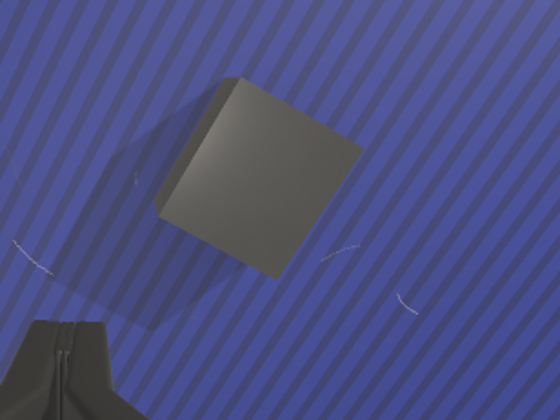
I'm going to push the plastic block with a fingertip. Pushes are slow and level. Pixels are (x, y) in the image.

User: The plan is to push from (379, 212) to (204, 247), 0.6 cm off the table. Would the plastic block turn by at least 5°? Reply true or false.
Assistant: true

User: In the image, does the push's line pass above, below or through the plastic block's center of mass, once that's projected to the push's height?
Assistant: Below it

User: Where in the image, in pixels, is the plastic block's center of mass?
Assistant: (250, 176)

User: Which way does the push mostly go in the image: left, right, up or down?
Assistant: left
